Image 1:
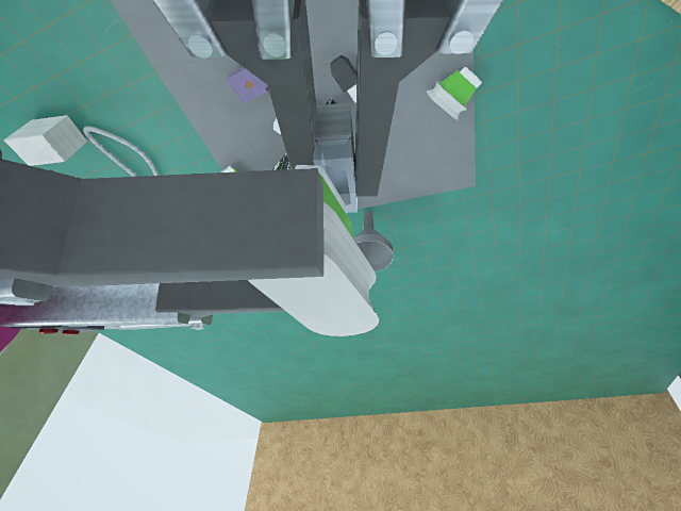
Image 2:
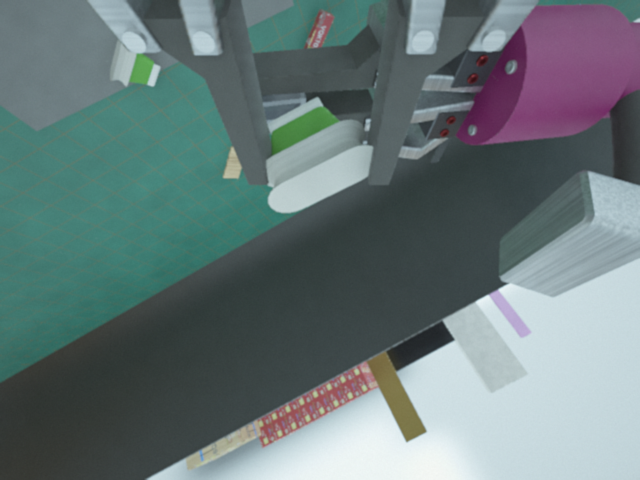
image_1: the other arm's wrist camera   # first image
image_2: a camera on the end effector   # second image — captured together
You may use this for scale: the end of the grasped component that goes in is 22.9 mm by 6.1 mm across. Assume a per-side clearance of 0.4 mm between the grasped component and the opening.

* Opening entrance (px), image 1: (338, 189)
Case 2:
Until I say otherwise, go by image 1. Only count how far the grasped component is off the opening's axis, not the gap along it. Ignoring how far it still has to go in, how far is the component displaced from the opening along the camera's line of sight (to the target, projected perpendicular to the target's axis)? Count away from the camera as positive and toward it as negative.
-8.4 mm
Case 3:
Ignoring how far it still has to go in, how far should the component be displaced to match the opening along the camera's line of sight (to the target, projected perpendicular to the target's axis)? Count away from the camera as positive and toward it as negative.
+8.4 mm
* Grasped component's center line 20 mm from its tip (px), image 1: (321, 244)
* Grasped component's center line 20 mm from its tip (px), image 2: (310, 150)
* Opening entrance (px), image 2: (273, 112)
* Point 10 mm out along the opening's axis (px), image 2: (275, 129)
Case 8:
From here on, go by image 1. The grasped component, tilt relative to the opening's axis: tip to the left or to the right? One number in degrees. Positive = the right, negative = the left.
1
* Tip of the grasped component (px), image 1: (325, 189)
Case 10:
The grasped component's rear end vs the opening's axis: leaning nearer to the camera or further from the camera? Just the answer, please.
Nearer
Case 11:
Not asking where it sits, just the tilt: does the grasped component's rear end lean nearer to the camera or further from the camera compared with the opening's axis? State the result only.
Nearer
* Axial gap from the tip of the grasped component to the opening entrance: 6.4 mm
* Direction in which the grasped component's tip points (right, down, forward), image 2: [-0.33, -0.82, 0.47]
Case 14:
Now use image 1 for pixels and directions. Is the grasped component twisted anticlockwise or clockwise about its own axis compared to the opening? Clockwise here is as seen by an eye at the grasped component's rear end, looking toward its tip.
Anticlockwise
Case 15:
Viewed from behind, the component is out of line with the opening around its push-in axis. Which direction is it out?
Counterclockwise
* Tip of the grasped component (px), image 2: (295, 115)
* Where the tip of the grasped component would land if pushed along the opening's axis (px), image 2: (293, 105)
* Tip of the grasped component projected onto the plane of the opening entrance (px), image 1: (325, 171)
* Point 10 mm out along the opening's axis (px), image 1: (338, 215)
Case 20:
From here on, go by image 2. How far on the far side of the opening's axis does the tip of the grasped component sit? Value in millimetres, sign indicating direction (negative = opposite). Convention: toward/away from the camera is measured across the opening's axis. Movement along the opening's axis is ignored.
-2.8
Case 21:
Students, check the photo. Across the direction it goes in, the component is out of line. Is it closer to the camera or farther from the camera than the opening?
Closer
